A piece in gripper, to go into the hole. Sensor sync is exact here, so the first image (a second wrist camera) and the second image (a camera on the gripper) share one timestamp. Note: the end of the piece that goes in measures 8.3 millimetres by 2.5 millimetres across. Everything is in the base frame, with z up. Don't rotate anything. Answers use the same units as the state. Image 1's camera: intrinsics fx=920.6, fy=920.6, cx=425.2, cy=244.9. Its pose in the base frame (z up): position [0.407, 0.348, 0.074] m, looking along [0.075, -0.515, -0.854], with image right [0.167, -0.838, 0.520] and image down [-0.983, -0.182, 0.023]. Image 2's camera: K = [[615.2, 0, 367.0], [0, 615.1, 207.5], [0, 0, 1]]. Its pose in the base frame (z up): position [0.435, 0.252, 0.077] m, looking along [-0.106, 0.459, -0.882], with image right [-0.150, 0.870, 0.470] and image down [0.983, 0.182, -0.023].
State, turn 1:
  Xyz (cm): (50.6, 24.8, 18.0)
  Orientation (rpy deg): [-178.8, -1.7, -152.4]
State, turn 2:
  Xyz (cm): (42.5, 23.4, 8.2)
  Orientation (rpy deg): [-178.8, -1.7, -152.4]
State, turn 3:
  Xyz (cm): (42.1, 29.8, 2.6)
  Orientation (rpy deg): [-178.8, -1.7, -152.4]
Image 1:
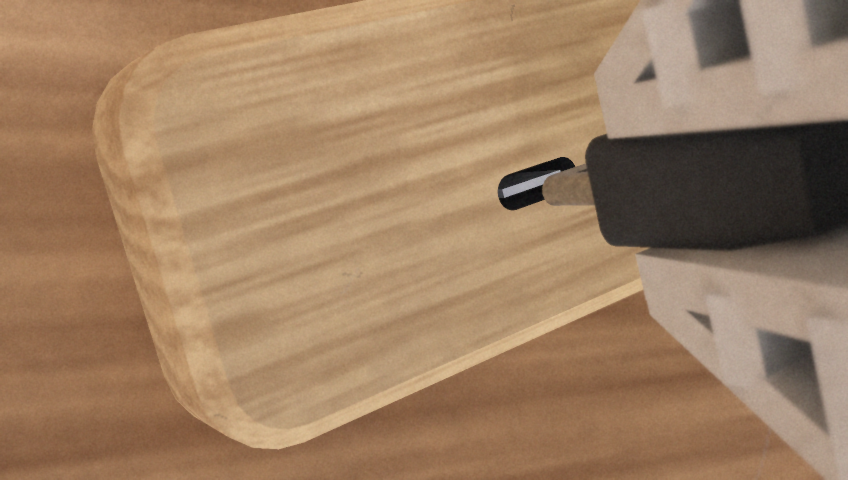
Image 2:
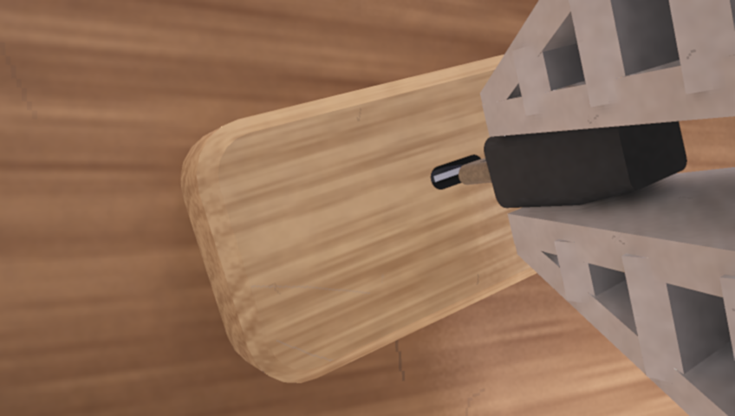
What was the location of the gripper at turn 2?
(42.5, 23.4, 8.2)
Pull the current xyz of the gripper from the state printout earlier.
(42.1, 29.8, 2.6)
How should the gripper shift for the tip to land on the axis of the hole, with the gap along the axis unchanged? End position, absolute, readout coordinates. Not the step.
(42.1, 29.8, 2.6)
